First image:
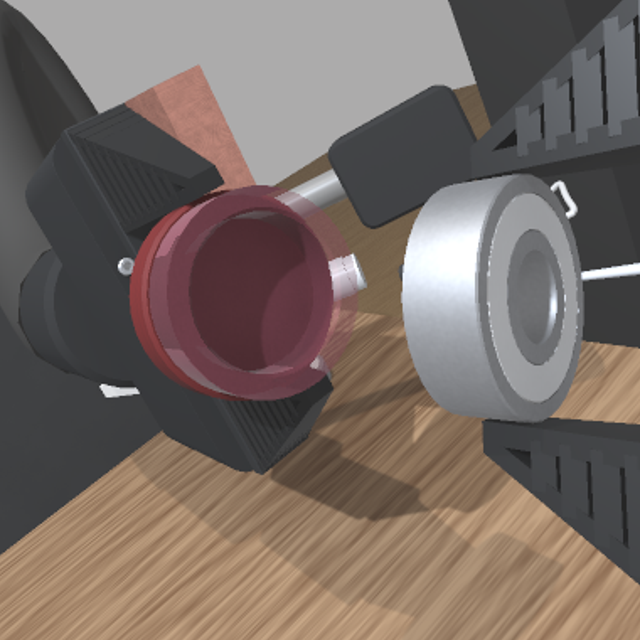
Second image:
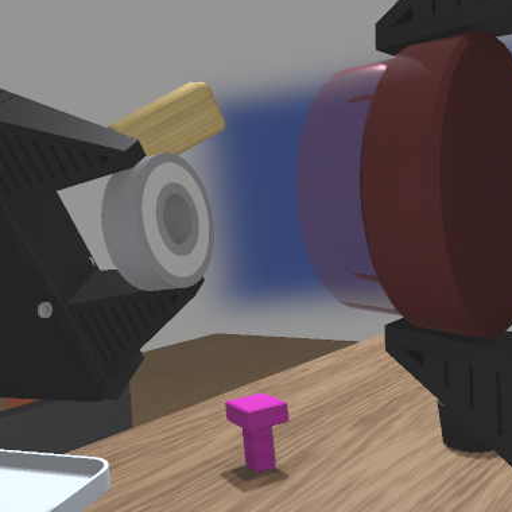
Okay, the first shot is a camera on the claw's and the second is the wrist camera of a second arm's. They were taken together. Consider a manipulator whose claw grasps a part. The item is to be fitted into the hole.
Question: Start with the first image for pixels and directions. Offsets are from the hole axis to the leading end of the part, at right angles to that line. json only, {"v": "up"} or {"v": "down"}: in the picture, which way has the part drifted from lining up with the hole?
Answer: {"v": "down"}

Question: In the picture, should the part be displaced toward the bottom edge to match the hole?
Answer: No

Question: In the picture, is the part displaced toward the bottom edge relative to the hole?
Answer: Yes

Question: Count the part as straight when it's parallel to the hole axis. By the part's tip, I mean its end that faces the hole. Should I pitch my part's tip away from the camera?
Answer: Yes.

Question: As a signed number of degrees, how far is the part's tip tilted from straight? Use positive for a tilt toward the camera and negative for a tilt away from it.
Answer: +17.3°

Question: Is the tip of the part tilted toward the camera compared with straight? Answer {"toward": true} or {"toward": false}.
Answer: {"toward": true}

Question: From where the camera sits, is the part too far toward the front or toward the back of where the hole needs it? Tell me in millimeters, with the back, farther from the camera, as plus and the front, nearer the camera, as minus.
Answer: +7.8 mm

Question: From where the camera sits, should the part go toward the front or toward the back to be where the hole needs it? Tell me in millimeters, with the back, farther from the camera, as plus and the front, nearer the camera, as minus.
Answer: -7.8 mm

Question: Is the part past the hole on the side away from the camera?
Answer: Yes
